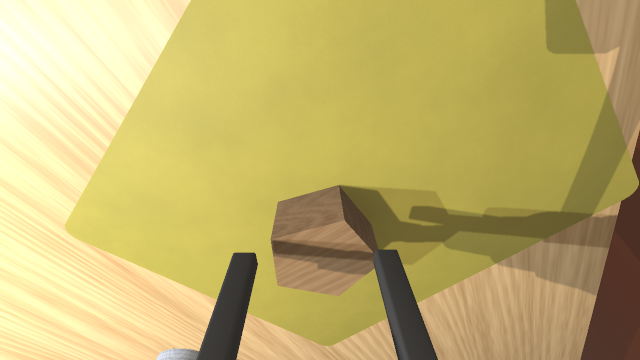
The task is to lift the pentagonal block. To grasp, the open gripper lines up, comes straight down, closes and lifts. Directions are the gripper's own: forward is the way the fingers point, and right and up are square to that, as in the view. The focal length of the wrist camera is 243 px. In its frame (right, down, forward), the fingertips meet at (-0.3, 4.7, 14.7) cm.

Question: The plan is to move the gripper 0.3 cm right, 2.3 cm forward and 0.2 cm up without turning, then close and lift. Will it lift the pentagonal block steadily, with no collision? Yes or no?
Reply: Yes
